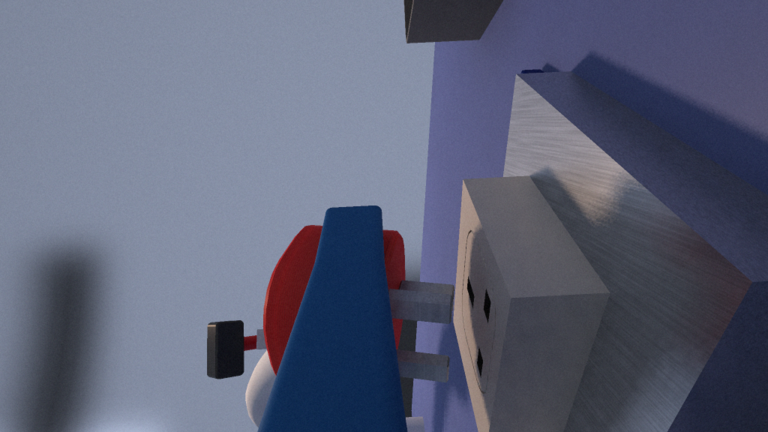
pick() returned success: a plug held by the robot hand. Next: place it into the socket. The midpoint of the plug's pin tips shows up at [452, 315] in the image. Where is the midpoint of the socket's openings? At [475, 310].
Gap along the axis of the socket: 7.2 mm
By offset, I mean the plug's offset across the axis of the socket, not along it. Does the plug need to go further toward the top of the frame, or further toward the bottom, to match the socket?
Further toward the top
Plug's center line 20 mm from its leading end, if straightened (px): [381, 319]
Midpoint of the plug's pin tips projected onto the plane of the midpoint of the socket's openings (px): [477, 314]
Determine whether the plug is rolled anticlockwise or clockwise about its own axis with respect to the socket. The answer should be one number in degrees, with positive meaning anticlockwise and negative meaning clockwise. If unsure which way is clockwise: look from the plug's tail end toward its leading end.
+3
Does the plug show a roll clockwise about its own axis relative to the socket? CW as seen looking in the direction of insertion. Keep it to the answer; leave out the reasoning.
No
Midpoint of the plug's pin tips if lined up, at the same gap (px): [451, 311]
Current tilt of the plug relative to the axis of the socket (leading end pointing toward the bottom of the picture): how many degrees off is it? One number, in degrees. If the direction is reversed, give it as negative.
+9
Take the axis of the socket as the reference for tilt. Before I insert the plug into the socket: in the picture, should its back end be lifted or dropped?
Dropped
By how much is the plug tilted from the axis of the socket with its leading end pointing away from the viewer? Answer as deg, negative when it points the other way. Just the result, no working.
-9
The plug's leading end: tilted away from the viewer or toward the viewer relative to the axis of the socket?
Toward
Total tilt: 13°
